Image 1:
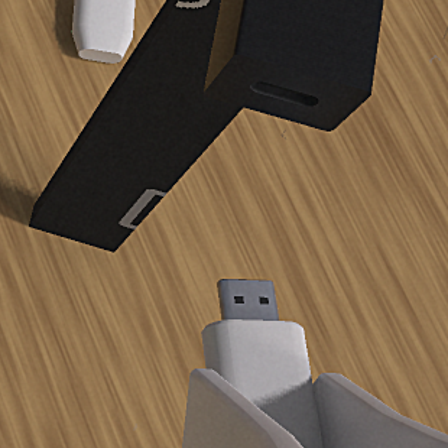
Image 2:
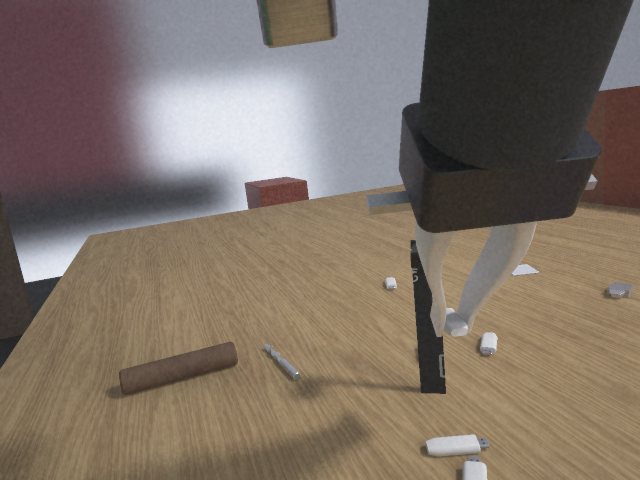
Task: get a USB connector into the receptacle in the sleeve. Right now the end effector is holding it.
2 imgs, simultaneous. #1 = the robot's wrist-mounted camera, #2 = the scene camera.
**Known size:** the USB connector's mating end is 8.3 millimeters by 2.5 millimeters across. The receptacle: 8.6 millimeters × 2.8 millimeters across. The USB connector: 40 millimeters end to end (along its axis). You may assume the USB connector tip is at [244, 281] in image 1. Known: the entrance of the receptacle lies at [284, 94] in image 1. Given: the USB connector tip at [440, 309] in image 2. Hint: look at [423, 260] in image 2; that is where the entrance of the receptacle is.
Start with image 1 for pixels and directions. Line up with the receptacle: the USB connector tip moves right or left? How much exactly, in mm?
right, 1.0 mm
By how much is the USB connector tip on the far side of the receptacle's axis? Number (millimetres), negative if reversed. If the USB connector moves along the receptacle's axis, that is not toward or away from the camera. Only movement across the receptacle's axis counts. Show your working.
Image 1: tip at [244, 281], receptacle at [284, 94]
Image 2: tip at [440, 309], receptacle at [423, 260]
Let g be the gap along the axis, d the offset away from image 1's camera, and s the offset to the right in image 1
s ≈ -1.0 mm
In image 1 it looks 27.8 mm out along the axis: 0.85 g + 0.53 d = 27.8
In image 2 it looks 32.5 mm out along the axis: 0.29 g + 0.85 d - 0.44 s = 32.5
Solving: g = 11.7 mm, d = 33.7 mm
Answer: 33.7
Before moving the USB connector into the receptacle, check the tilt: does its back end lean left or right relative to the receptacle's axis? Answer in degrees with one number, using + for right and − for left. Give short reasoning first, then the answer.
Tip at [244, 281]
10 mm back along its center line: [254, 347]
If it were straight, that would be at [234, 344]
The difference has a component of 20.4 px right
At about 7.52 px/mm, that's 20.4 / 7.52 = 2.7 mm
Its back end leans asin(2.7 / 10) = 16° that way, so its tip points left
Answer: 16
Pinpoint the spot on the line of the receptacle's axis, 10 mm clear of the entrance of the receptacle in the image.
[273, 162]
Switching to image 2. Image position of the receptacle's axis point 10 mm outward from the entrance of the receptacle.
[422, 264]
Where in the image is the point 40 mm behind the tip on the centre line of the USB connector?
[459, 332]
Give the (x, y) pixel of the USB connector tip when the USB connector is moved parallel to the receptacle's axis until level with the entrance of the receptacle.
[440, 303]
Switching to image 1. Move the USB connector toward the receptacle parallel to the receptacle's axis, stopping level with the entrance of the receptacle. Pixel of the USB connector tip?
[256, 210]
